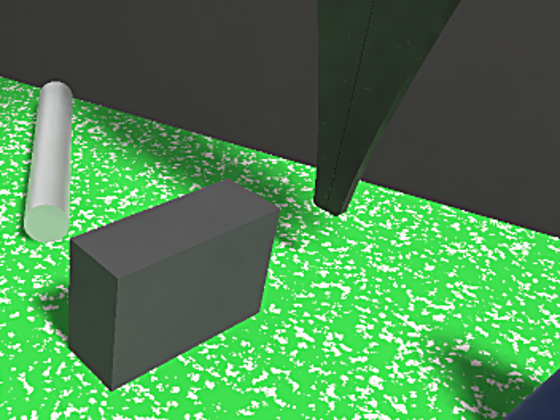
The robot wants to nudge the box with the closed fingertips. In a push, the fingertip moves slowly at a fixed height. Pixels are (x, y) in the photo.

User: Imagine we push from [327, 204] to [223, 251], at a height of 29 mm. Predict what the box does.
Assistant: It slides along with almost no turn.
